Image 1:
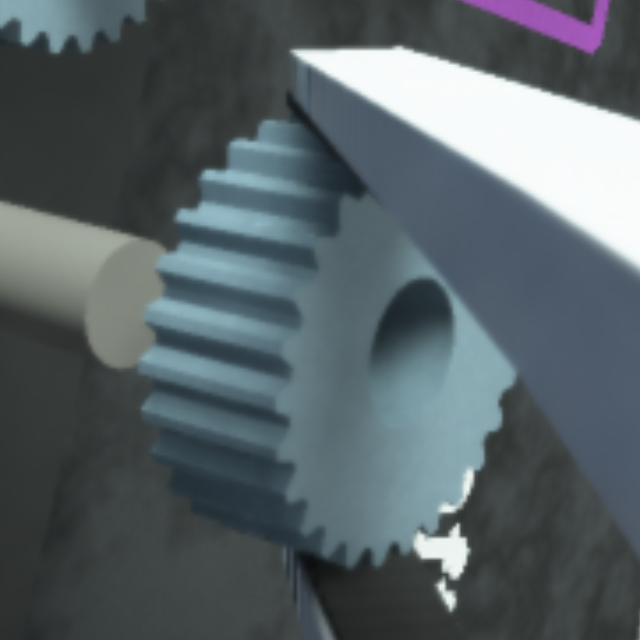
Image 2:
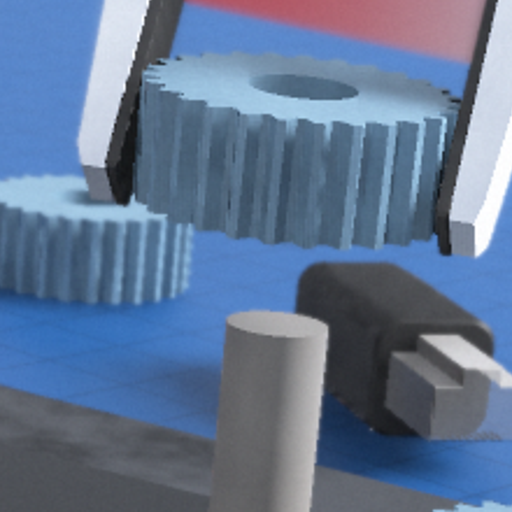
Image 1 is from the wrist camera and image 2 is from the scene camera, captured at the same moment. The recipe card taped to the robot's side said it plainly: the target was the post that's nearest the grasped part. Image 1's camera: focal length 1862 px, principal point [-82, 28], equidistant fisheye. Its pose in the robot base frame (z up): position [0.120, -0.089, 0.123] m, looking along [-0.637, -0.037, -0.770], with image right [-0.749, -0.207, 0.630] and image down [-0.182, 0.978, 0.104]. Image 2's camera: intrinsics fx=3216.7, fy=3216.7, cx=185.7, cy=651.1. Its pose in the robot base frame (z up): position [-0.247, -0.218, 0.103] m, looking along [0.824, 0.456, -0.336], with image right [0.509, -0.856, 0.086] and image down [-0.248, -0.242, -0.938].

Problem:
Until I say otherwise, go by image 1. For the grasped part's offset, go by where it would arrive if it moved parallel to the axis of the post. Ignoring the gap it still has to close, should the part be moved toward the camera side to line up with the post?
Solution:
Yes
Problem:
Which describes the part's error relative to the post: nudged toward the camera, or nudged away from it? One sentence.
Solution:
It's nudged away from the camera.
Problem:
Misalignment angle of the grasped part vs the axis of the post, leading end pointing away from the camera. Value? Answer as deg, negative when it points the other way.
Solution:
-1.5
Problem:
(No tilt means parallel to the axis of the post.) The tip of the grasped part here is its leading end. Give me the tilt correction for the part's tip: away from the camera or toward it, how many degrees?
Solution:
Away from the camera, 1.5°
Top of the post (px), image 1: [133, 304]
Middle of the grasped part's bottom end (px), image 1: [280, 322]
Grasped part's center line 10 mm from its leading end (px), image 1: [396, 349]
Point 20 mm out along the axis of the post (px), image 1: [346, 365]
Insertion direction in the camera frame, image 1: [-0.63, -0.10, 0.77]
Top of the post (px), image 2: [277, 323]
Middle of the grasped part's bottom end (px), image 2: [290, 206]
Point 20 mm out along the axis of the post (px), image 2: [297, 115]
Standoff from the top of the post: 12 mm
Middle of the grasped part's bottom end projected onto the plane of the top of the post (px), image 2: [278, 330]
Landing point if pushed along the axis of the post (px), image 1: [158, 288]
